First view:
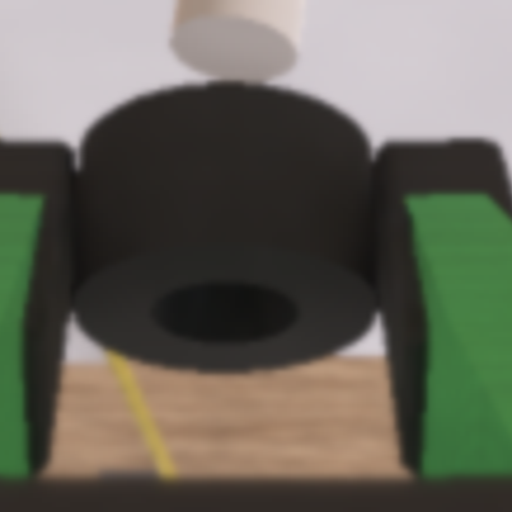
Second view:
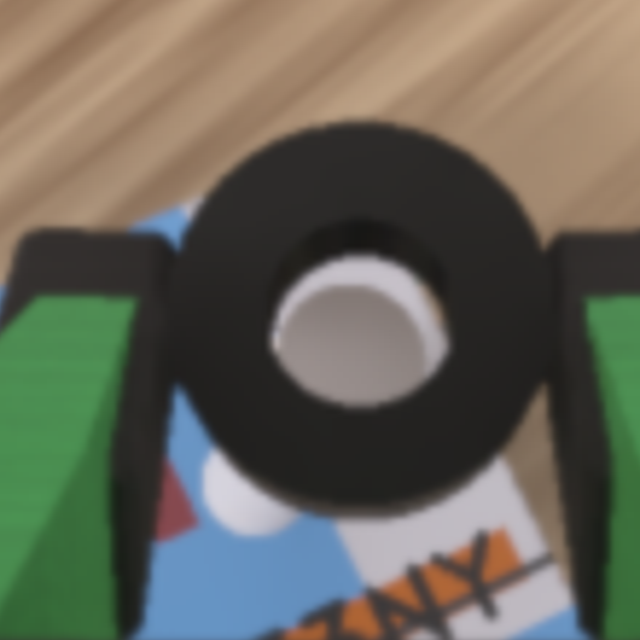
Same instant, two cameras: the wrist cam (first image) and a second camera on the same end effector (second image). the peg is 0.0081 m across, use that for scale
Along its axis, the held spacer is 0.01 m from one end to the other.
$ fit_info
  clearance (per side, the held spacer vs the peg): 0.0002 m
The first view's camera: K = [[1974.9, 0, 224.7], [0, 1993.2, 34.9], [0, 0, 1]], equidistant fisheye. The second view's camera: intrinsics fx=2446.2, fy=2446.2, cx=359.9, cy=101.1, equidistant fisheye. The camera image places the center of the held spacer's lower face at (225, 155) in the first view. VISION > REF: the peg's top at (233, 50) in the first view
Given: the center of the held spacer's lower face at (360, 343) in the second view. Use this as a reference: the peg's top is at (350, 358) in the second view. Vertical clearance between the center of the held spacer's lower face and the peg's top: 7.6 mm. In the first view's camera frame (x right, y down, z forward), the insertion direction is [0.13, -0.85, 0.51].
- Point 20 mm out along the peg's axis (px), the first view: (188, 349)
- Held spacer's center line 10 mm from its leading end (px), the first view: (225, 308)
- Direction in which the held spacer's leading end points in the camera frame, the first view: [0.00, -0.84, 0.54]
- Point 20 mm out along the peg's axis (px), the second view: (407, 284)
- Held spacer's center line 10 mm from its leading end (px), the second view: (360, 312)
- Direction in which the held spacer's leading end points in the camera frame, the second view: [0.00, 0.24, 0.97]
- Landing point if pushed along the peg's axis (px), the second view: (341, 368)
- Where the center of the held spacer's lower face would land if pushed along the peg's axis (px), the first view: (241, 46)
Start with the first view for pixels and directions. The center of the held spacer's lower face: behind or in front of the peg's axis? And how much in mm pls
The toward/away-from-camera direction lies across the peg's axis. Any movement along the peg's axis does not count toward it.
1 mm in front
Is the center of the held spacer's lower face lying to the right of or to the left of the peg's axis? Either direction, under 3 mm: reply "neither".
neither
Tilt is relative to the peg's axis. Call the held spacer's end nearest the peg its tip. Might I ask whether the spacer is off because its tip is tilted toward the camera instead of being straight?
No
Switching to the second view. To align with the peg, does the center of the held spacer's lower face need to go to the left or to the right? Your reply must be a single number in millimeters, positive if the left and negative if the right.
0
